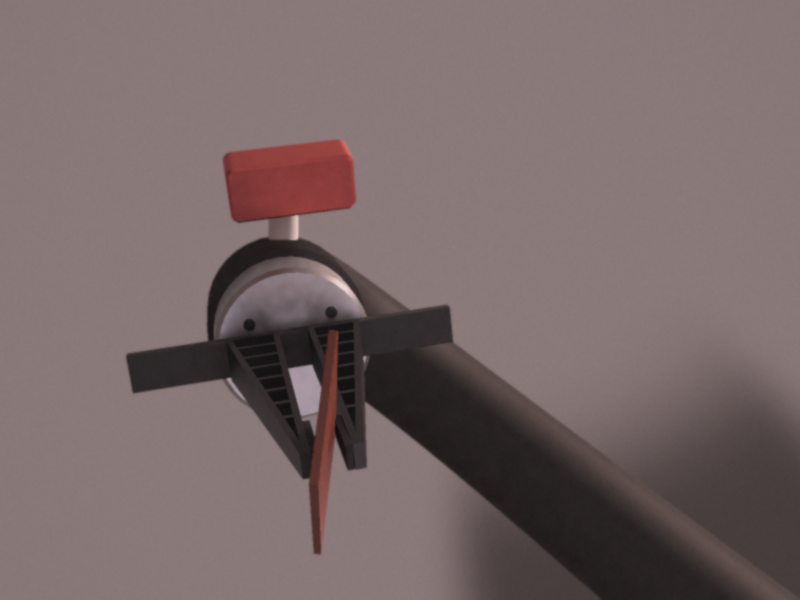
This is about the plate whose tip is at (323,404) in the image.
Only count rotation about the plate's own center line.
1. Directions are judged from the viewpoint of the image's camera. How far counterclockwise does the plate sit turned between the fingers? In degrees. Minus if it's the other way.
-17
